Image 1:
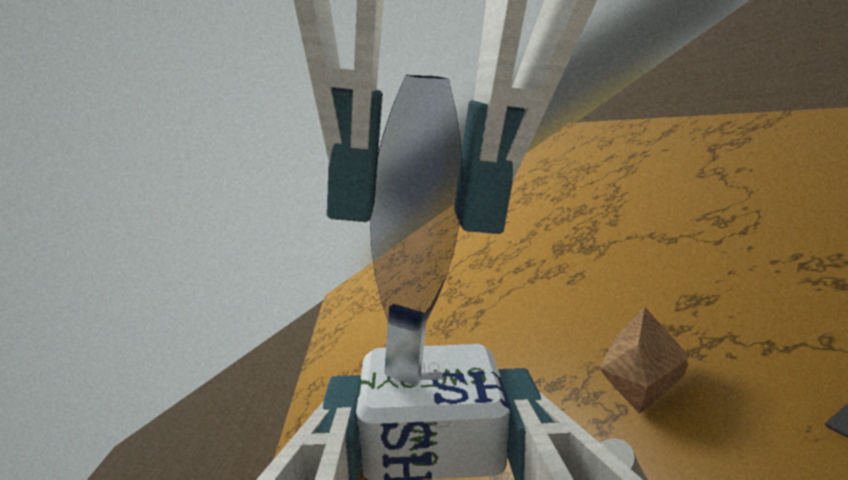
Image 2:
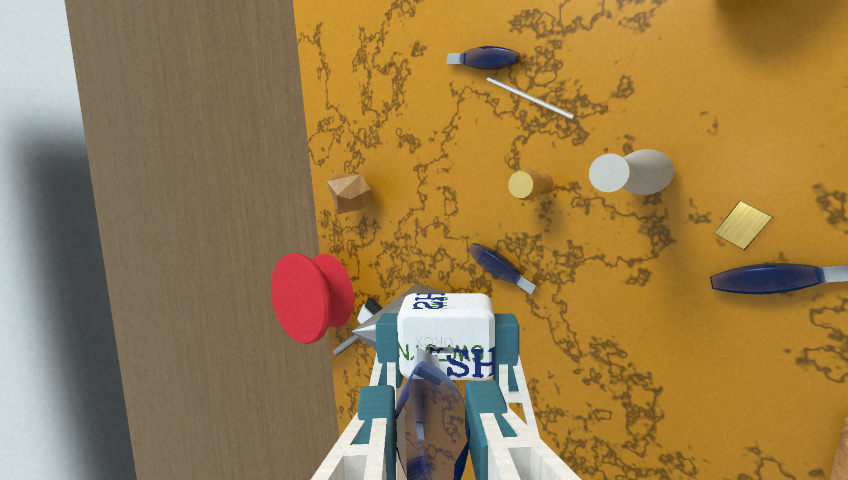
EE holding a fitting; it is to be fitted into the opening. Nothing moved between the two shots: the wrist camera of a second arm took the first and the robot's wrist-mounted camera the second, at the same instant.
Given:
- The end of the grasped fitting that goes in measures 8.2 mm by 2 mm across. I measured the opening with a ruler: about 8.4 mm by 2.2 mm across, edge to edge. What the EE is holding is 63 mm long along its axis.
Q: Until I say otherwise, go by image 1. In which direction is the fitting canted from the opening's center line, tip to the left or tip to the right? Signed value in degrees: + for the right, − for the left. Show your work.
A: Tip at (402, 378)
50 mm back along its center line: (421, 150)
If it were straight, that would be at (391, 151)
The difference has a component of 29.8 px to the right
At about 5.35 px/mm, that's 29.8 / 5.35 = 5.6 mm
Its tail end leans asin(5.6 / 50) = 6° that way, so its tip points to the left
=> -6
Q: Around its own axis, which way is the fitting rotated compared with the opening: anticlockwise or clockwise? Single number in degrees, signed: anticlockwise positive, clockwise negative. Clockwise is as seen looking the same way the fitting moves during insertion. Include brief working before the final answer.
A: Across its tip, its midline runs from (387, 372) to (417, 384)
Matched to the opening, that would run from (384, 377) to (419, 379)
So it's rolled about 29° clockwise
=> -29
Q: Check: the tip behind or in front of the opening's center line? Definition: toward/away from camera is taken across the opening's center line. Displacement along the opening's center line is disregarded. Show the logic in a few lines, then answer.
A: Image 1: tip at (402, 378), opening at (423, 376)
Image 2: tip at (426, 354), opening at (440, 350)
Let g be the gap along the axis, d the offset away from image 1's camera, and s the offset to the right in image 1
s ≈ -4.8 mm
In image 1 it looks -0.4 mm out along the axis: 0.79 g + 0.61 d + 0.02 s = -0.4
In image 2 it looks 1.7 mm out along the axis: 0.44 g - 0.89 d - 0.11 s = 1.7
Solving: g = 0.5 mm, d = -1.1 mm
=> in front
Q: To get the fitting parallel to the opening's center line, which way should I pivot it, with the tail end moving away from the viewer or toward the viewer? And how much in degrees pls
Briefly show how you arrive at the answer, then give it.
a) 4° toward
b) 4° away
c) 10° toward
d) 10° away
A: If it were straight, the fitting would be seen about 52° from end-on
It's seen about 56° from end-on
Its tail end leans 56 - 52 = 4° away from the viewer, so its tip points toward the viewer
=> a
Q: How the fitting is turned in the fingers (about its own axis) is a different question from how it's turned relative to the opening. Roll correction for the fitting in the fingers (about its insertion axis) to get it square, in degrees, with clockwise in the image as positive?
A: -29°
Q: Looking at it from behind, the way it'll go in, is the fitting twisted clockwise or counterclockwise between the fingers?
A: clockwise
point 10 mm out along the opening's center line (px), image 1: (422, 337)
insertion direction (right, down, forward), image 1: [0.03, 0.94, 0.34]
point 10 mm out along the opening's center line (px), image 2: (439, 365)
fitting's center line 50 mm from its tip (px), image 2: (433, 446)
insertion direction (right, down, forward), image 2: [0.10, -0.20, 0.97]
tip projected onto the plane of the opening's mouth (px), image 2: (426, 353)
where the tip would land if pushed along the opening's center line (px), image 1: (402, 380)
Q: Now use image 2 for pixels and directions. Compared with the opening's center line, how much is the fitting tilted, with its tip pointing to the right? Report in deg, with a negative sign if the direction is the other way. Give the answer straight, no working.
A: -6
